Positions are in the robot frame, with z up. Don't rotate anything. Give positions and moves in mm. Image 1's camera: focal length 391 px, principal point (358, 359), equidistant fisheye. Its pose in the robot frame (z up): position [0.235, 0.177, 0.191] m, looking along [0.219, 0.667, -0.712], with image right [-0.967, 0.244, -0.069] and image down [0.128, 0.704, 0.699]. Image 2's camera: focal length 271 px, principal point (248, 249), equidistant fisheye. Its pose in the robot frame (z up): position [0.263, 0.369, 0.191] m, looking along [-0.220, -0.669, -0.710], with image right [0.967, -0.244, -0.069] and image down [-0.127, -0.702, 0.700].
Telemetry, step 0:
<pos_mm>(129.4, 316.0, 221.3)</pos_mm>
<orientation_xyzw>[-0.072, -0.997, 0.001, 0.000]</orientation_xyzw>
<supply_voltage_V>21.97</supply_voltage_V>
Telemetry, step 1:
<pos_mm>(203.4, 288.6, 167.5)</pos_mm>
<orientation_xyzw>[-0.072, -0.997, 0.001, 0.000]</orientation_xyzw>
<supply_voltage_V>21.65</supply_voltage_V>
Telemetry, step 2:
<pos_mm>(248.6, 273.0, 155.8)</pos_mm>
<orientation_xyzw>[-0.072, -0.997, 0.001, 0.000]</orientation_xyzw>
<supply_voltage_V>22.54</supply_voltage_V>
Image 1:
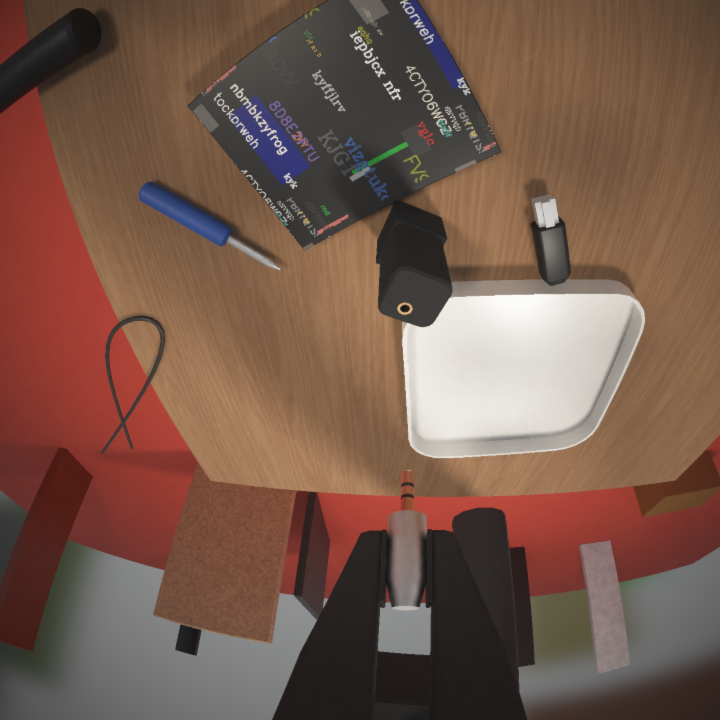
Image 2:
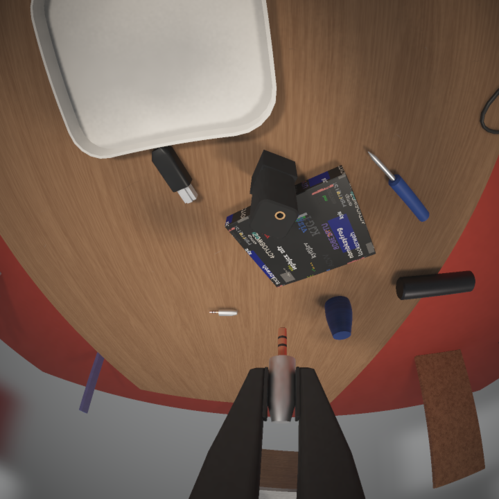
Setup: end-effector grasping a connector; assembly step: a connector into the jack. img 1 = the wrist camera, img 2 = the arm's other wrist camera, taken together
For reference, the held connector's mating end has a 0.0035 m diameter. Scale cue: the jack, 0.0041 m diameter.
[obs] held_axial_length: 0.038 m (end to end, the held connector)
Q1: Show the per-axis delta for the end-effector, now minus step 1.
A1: (45.2, -15.6, -11.7)
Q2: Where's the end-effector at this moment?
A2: (248.6, 273.0, 155.8)
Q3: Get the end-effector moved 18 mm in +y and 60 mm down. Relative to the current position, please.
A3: (0.0, 18.0, -60.0)
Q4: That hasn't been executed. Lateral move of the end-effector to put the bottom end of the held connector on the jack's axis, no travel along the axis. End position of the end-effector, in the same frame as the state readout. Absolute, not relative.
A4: (248.3, 272.8, 155.8)
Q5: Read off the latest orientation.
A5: [-0.072, -0.997, 0.001, 0.000]
